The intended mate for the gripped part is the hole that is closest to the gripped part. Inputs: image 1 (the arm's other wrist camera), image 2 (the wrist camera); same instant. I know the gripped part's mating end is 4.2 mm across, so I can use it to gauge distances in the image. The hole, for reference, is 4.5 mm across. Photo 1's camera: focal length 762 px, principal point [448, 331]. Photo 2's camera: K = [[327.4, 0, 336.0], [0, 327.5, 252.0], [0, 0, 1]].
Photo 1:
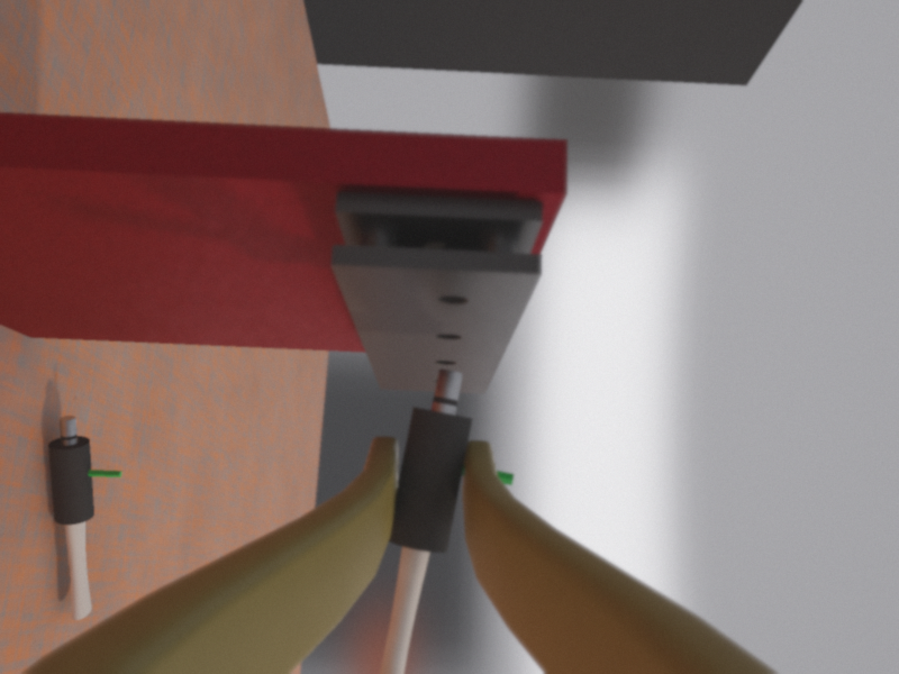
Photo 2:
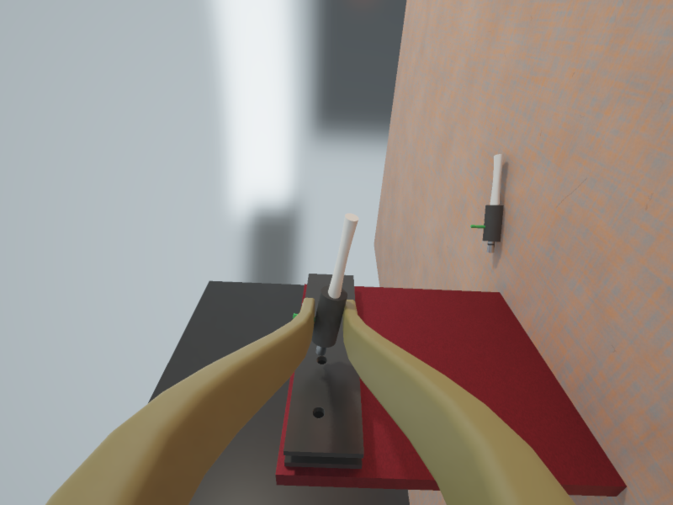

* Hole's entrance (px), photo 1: [448, 337]
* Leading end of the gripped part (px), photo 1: [451, 371]
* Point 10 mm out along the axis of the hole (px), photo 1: [446, 392]
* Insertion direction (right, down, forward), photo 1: [0.04, -0.97, 0.23]
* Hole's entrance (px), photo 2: [321, 360]
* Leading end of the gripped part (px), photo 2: [320, 352]
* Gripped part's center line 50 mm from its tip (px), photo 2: [344, 246]
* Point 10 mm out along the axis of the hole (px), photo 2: [322, 344]
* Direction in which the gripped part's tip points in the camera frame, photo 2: [-0.20, 0.89, 0.41]
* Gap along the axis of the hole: 6 mm
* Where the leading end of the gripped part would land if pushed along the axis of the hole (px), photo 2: [320, 362]
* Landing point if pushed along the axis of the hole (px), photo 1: [452, 335]
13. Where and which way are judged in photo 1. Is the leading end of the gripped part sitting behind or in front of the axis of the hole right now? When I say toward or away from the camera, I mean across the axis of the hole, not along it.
In front
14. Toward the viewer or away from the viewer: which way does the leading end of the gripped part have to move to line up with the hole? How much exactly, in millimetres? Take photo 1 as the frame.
Away, 1 mm
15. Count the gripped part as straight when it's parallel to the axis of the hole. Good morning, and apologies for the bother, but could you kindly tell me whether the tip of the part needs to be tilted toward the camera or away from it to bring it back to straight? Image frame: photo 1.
Away
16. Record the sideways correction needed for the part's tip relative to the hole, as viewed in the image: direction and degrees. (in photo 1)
Left, 9°
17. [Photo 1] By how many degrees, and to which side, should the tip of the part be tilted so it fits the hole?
9° to the left
